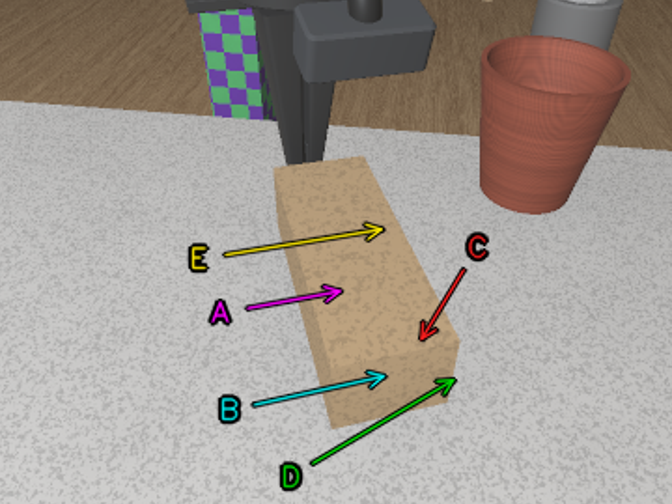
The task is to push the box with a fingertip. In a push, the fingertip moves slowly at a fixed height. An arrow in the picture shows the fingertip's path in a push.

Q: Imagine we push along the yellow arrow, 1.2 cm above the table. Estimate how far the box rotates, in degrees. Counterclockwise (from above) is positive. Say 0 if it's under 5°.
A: -44
